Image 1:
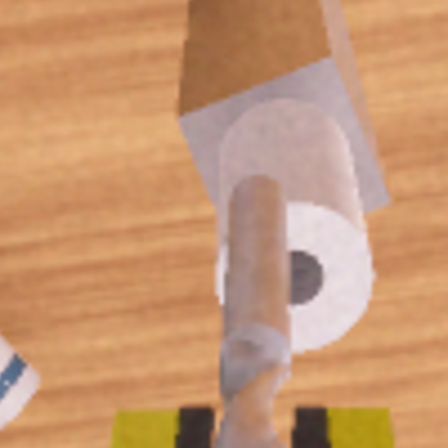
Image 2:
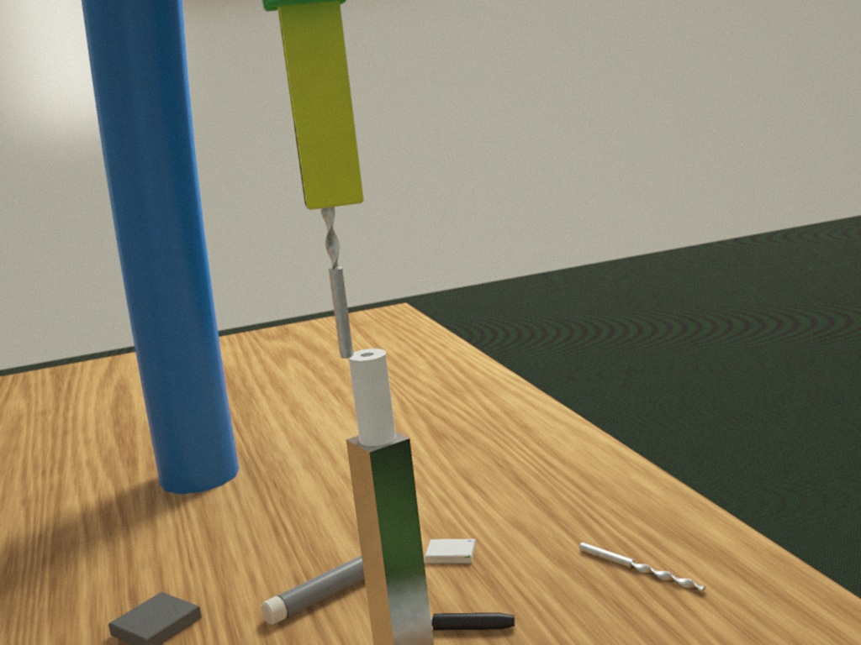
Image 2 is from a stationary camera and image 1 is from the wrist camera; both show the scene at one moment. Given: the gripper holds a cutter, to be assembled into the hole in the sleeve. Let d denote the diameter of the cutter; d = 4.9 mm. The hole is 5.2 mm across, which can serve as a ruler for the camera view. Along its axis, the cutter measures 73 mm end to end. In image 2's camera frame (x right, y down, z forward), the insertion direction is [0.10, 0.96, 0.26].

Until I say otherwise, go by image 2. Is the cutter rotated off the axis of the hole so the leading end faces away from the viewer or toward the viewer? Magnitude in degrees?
away, 1.0°

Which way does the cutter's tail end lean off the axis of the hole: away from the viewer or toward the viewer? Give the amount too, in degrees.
toward, 1.0°

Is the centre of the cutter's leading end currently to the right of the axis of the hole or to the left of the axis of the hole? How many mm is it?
left, 7 mm

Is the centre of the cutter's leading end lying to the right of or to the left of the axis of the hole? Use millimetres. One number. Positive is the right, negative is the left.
-7

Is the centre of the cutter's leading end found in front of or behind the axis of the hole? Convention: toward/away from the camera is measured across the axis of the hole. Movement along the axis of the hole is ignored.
in front

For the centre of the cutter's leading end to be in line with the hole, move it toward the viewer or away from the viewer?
away
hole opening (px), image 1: (295, 277)
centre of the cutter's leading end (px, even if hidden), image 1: (258, 200)
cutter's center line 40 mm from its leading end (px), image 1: (254, 405)
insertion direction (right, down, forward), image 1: [-0.10, -0.17, 0.98]
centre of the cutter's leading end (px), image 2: (347, 357)
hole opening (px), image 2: (367, 354)
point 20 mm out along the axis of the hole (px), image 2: (360, 301)
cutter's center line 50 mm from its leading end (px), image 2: (328, 218)
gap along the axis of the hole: 1 mm
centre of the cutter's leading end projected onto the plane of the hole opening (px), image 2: (347, 360)
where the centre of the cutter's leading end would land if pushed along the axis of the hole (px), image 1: (257, 195)
